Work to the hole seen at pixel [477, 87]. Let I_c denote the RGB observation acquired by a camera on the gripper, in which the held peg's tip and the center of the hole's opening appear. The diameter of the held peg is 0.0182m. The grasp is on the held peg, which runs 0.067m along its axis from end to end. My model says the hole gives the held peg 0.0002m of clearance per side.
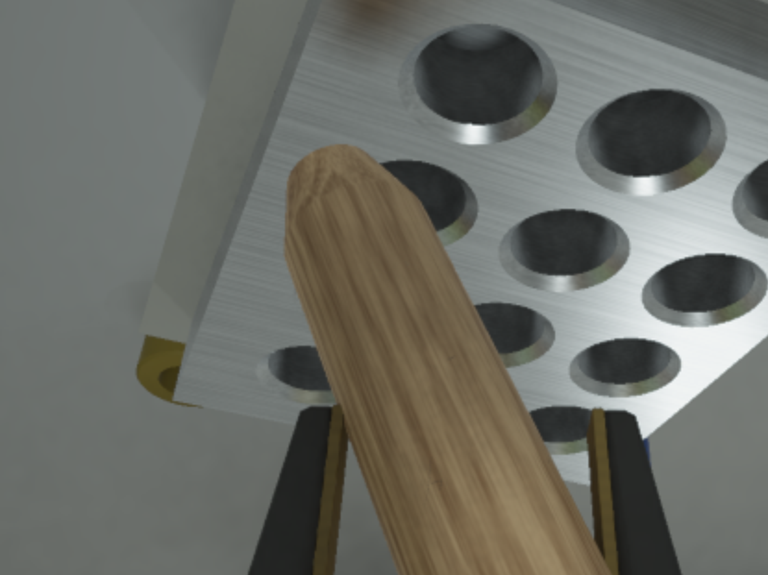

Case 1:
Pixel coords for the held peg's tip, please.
(331, 179)
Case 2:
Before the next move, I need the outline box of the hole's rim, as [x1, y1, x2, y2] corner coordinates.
[412, 35, 543, 134]
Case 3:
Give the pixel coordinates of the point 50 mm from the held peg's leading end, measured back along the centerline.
(477, 516)
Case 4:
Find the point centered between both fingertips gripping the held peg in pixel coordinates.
(468, 418)
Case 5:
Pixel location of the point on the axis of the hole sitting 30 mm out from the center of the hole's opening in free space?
(476, 253)
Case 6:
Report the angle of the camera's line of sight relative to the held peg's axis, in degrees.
46 degrees
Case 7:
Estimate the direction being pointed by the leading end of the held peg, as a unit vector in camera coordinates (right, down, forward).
[-0.38, -0.68, 0.62]
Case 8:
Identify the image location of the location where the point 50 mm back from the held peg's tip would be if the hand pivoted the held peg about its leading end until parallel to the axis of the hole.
(274, 559)
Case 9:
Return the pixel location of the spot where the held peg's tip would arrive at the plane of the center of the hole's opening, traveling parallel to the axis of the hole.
(344, 93)
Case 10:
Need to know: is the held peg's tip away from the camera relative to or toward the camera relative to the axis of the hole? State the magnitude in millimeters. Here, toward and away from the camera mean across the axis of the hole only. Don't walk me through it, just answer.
Away, 3 mm
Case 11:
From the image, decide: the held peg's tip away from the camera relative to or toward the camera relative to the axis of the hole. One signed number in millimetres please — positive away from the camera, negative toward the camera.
3
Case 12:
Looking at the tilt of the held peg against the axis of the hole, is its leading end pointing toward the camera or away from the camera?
Away
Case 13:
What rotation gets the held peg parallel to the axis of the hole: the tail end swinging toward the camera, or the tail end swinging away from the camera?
Away
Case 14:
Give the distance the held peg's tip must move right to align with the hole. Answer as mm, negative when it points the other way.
19
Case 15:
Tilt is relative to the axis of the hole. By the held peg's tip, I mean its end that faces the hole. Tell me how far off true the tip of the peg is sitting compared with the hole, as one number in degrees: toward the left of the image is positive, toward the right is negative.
23°
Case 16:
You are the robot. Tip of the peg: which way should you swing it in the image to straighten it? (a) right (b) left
a
